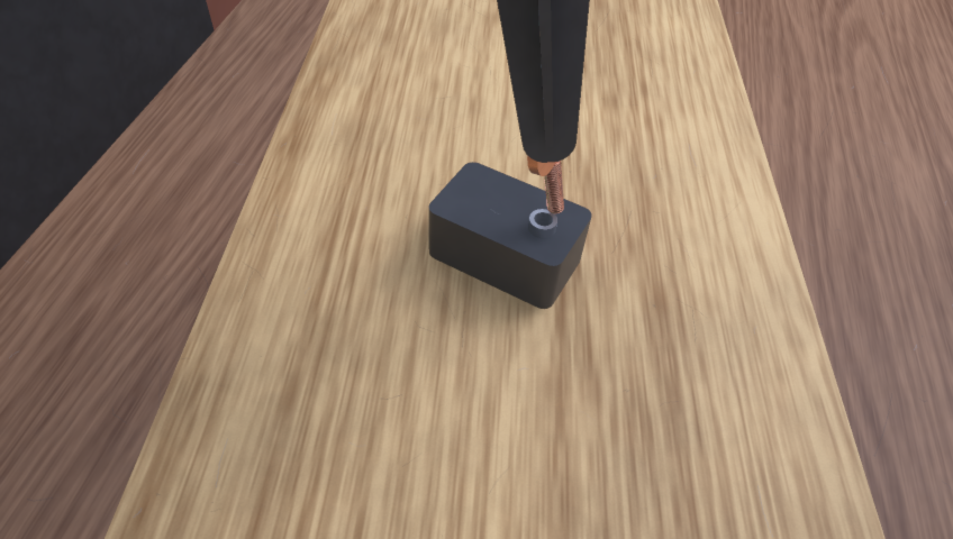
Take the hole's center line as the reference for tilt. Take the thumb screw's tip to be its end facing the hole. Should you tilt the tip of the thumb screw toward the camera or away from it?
toward
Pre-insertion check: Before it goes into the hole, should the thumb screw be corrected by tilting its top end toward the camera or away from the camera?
Its top end should be tilted 5° away from the camera.
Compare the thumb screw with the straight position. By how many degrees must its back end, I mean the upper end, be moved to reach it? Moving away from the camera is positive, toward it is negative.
+5°
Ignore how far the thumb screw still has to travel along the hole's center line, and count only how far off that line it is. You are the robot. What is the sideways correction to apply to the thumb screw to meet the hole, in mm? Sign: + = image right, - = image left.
-5 mm
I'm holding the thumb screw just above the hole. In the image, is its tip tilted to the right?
Yes
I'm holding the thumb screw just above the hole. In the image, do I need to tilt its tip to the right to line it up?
No
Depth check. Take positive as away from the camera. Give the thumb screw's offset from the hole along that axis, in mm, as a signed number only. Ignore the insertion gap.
+5
